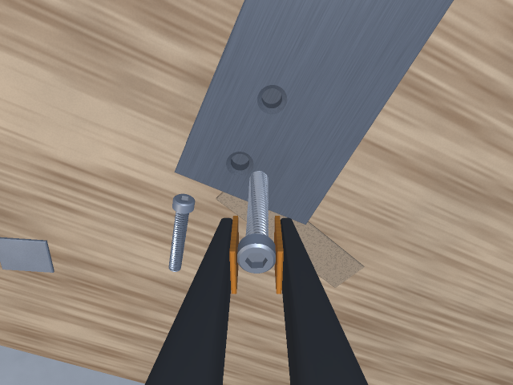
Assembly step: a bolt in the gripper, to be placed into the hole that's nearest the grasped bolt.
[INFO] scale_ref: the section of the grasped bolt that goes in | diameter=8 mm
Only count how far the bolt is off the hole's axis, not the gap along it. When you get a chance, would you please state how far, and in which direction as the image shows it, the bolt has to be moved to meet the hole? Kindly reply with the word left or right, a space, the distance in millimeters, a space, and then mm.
left 8.5 mm

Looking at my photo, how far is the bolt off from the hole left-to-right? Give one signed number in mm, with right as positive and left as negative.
+8.5 mm

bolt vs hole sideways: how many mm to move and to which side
8.5 mm, left

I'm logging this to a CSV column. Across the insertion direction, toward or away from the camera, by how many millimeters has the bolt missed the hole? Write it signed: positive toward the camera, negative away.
-3.2

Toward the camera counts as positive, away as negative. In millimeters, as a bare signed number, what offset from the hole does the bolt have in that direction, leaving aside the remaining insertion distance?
-3.2

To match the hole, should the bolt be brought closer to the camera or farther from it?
Closer
